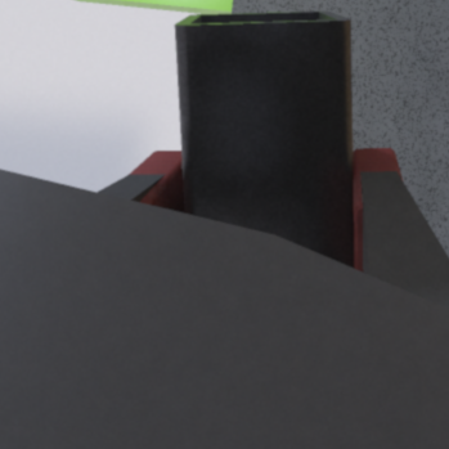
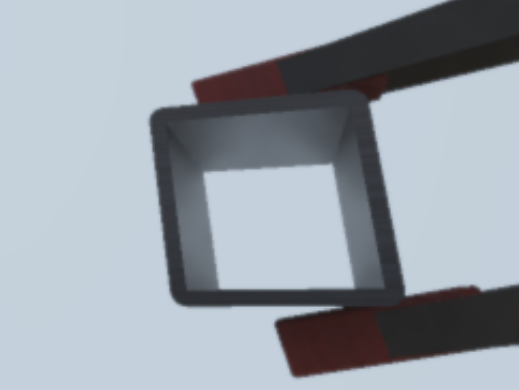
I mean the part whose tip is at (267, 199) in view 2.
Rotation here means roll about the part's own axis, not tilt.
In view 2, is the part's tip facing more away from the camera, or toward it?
Toward

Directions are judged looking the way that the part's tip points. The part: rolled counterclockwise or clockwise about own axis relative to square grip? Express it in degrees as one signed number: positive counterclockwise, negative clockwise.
+10
